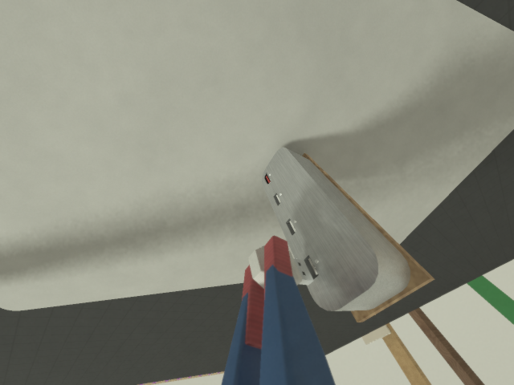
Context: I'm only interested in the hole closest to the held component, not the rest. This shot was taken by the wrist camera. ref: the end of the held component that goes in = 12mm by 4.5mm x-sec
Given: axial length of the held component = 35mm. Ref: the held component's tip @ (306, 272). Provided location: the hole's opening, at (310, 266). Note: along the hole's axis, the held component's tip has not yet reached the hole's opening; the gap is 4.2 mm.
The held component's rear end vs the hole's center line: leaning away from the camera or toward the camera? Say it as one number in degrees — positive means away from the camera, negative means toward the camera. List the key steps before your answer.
Tip at (306, 272)
30 mm back along its center line: (262, 265)
If it were straight, that would be at (260, 267)
The difference has a component of 1.6 px toward the camera
At about 1.19 px/mm, that's 1.6 / 1.19 = 1.3 mm
Its rear end leans asin(1.3 / 30) = 2° that way, so its tip points away from the camera
Answer: -2
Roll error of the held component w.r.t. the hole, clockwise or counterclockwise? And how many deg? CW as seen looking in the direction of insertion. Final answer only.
1° counterclockwise
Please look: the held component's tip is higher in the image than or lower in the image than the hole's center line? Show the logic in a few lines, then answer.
Tip at (306, 272), hole at (310, 266)
Gap along the axis ≈ 4.2 mm
Pushed straight in, it lands at (311, 272)
Its miss has a component of 5.9 px down in the image
Scale that way ≈ 1.94 px/mm
Offset = 5.9 / 1.94 = 3.0 mm
Answer: lower
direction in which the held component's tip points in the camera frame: [0.81, 0.32, 0.48]
